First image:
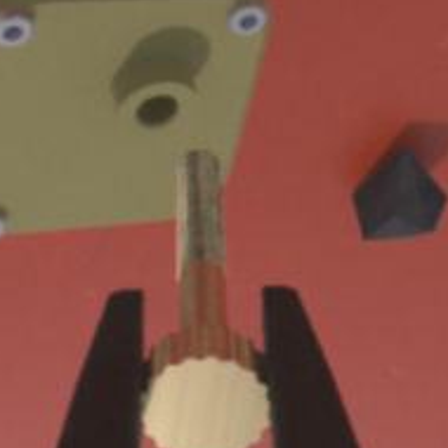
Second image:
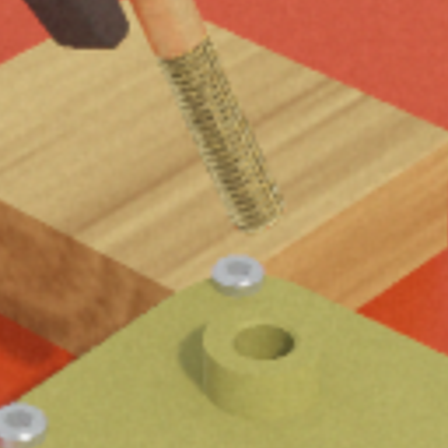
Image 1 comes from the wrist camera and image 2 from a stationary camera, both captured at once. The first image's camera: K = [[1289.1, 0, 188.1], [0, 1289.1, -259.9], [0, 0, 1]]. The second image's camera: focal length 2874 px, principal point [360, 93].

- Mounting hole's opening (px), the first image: [158, 111]
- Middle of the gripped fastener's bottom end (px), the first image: [199, 165]
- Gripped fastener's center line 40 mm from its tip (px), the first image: [205, 388]
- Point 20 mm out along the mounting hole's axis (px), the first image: [187, 228]
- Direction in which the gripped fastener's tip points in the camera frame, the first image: [-0.01, -0.30, 0.95]
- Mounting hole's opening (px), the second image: [263, 338]
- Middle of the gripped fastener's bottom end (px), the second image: [259, 216]
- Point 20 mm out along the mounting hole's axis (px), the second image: [265, 175]
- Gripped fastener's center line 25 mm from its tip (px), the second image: [170, 20]
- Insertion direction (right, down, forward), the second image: [-0.03, 0.85, 0.52]
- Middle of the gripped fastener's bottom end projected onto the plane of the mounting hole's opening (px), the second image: [258, 314]
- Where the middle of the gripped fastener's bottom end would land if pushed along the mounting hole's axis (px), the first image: [181, 96]
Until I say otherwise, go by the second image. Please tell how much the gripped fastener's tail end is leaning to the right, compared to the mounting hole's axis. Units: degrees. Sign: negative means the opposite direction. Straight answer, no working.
-21
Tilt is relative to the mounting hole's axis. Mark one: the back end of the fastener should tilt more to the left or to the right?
right
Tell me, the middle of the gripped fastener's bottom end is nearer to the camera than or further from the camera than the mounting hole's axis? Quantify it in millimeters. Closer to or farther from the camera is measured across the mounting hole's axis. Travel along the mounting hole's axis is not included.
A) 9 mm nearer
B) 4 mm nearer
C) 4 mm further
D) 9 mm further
C
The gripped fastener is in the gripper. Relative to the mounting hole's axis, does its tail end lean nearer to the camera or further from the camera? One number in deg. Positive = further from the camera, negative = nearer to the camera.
-2
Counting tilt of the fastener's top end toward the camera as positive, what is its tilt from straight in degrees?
2°
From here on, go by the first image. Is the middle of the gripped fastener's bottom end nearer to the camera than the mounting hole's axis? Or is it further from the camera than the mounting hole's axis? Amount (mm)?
Nearer, 2 mm
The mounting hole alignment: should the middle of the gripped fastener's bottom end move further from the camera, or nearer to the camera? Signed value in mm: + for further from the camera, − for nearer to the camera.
2
